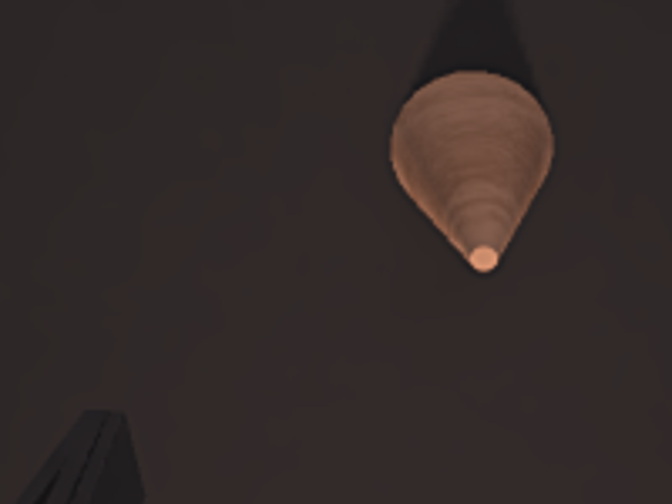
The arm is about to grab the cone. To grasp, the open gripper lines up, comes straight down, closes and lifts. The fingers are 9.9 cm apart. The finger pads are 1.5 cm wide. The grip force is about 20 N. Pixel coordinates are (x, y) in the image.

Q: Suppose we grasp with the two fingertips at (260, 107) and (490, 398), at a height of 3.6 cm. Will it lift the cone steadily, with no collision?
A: No.
